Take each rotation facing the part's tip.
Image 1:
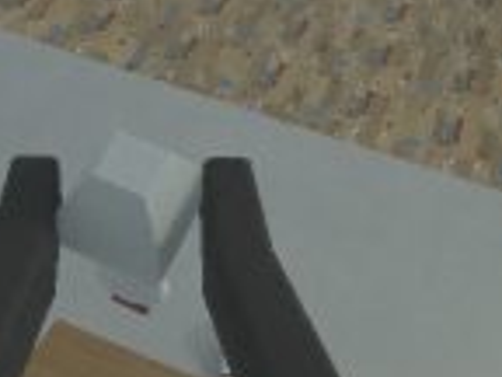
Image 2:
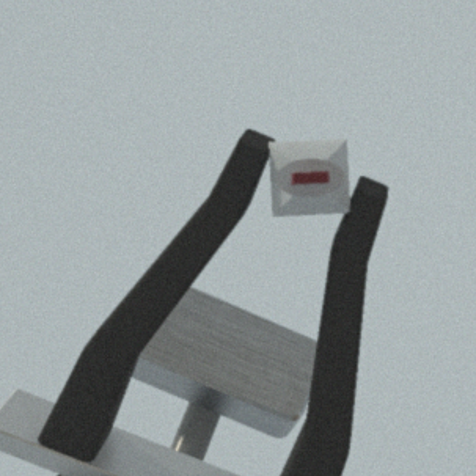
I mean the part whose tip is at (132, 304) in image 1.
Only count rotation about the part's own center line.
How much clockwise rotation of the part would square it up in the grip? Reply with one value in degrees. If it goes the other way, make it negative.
25.3
